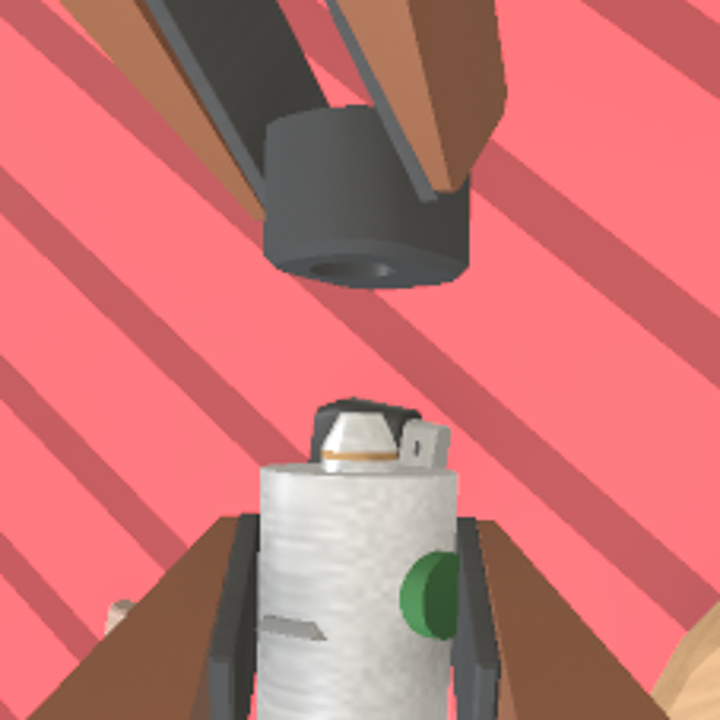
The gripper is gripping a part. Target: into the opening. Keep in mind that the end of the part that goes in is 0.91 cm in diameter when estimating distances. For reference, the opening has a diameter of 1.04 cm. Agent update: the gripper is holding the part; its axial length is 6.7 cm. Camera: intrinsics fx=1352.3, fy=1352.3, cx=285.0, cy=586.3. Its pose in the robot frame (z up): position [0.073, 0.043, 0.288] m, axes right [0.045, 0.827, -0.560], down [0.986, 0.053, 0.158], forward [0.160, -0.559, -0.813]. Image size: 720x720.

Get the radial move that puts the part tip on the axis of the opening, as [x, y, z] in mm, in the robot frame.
[0.0, -1.7, 0.1]
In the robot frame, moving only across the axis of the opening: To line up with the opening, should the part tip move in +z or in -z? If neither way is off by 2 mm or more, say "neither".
neither
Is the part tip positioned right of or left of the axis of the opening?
right
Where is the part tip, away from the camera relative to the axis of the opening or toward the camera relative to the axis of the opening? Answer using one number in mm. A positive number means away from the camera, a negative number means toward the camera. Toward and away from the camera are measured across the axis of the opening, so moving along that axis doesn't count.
-0.8
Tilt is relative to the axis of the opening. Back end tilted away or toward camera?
away
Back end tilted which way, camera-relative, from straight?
Away from the camera.
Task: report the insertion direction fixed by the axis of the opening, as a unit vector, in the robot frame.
[-0.99, -0.01, -0.13]
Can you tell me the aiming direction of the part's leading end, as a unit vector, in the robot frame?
[-1.00, 0.05, -0.04]
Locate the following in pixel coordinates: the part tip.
(360, 413)
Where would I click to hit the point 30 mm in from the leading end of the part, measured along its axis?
(353, 659)
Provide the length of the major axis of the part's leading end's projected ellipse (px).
41 px
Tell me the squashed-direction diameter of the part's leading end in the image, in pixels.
1 px
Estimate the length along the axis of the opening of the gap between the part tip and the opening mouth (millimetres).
17.1 mm
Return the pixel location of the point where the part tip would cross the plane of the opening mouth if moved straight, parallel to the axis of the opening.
(364, 269)
